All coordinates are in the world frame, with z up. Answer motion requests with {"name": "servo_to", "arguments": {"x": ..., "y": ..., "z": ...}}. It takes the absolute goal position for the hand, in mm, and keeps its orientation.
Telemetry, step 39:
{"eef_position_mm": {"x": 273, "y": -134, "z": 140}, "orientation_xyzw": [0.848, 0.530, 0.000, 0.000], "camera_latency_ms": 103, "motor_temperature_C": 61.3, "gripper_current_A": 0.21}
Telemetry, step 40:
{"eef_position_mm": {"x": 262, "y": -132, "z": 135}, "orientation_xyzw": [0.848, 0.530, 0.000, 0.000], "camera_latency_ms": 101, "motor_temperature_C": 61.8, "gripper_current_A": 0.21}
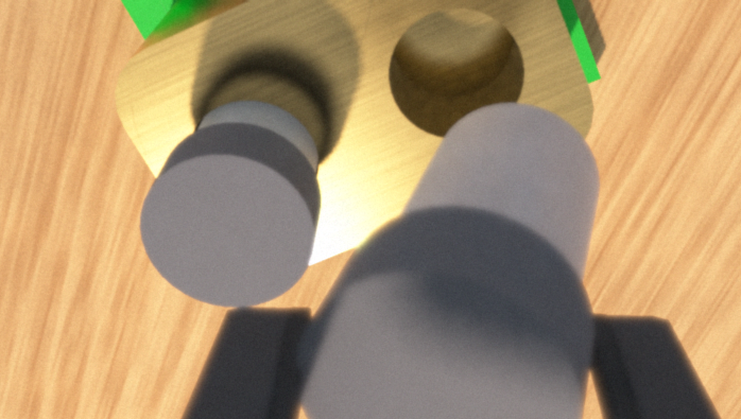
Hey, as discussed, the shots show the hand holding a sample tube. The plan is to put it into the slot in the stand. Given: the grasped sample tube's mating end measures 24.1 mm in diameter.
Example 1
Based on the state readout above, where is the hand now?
{"x": 262, "y": -132, "z": 135}
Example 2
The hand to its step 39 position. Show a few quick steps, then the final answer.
Now at {"x": 262, "y": -132, "z": 135}
Move by {"x": 11, "y": -2, "z": 5}
x: 262 + 11 = 273
y: -132 - 2 = -134
z: 135 + 5 = 140
So: {"name": "servo_to", "arguments": {"x": 273, "y": -134, "z": 140}}
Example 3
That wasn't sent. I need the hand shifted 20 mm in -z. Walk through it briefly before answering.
Now at {"x": 262, "y": -132, "z": 135}
Move by {"x": 0, "y": 0, "z": -20}
x: 262 + 0 = 262
y: -132 + 0 = -132
z: 135 - 20 = 115
So: {"name": "servo_to", "arguments": {"x": 262, "y": -132, "z": 115}}
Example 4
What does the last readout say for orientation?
[0.848, 0.530, 0.000, 0.000]
